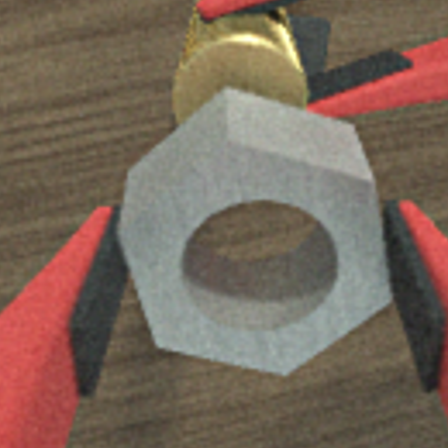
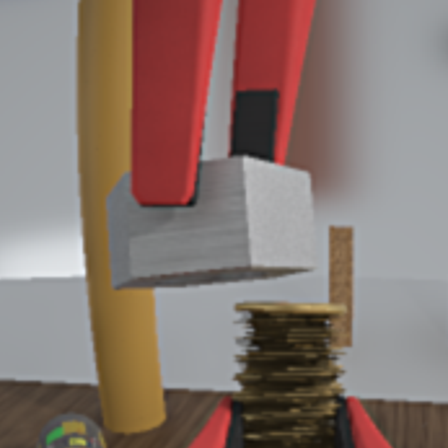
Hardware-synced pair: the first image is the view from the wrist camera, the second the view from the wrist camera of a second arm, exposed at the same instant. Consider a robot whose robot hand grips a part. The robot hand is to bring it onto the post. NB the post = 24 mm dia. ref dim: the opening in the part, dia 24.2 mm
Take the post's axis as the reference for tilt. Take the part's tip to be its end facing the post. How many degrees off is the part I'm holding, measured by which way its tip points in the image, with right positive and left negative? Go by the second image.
6°
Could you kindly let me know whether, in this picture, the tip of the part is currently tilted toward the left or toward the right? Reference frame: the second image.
The tip is tilted toward the right.
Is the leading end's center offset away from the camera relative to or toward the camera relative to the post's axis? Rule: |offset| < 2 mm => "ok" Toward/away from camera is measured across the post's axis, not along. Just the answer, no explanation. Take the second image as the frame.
away
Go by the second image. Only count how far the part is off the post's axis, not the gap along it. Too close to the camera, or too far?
Too far.
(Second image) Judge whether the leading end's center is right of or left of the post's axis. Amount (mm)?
left, 16.4 mm
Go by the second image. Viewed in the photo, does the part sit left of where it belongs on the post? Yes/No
Yes
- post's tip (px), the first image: x=240, y=102
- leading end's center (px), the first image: x=252, y=203
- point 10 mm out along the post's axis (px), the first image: x=240, y=121
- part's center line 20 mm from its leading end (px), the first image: x=259, y=267
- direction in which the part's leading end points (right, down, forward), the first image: [-0.08, -0.50, 0.86]
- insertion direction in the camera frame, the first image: [-0.05, -0.42, 0.91]
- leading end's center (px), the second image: x=211, y=278
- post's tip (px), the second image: x=290, y=303
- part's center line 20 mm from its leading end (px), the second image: x=204, y=185
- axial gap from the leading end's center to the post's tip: 5.1 mm
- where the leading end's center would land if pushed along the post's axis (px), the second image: x=211, y=303
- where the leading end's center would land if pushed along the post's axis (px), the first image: x=252, y=191
